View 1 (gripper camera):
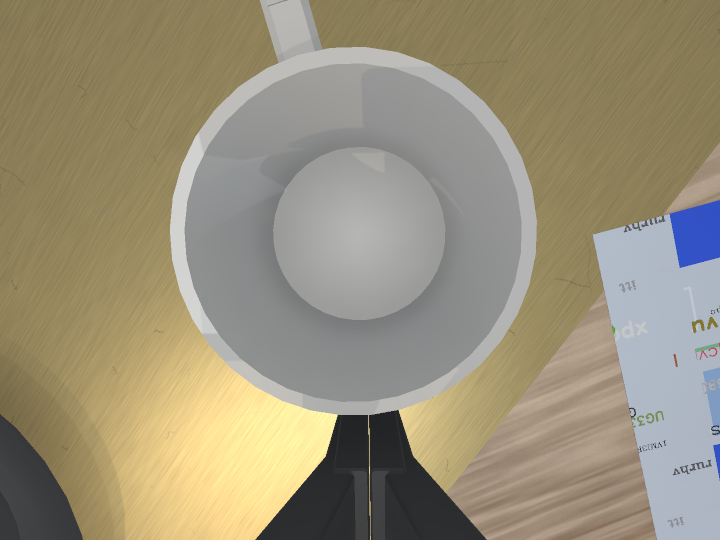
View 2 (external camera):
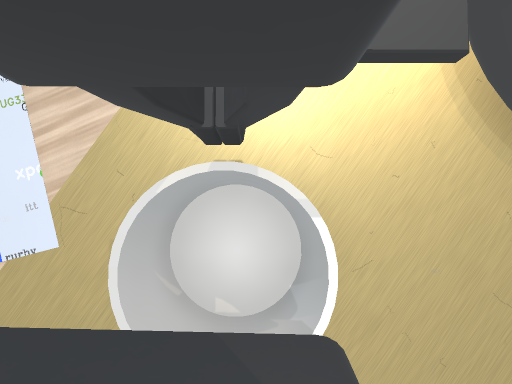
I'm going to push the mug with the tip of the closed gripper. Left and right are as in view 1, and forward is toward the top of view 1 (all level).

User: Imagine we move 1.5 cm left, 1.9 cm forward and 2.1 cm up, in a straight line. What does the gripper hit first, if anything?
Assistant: The mug

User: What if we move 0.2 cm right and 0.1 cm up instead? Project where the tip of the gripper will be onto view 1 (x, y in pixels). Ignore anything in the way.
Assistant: (373, 434)

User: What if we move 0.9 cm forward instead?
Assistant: (370, 407)

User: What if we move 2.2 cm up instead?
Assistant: (369, 475)

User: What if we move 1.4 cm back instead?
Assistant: (368, 470)

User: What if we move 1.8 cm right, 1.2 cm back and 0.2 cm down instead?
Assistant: (419, 462)

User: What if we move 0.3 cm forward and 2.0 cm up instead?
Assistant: (369, 460)

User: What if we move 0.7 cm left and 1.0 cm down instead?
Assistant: (349, 417)

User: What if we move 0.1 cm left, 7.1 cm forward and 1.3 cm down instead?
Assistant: (367, 227)
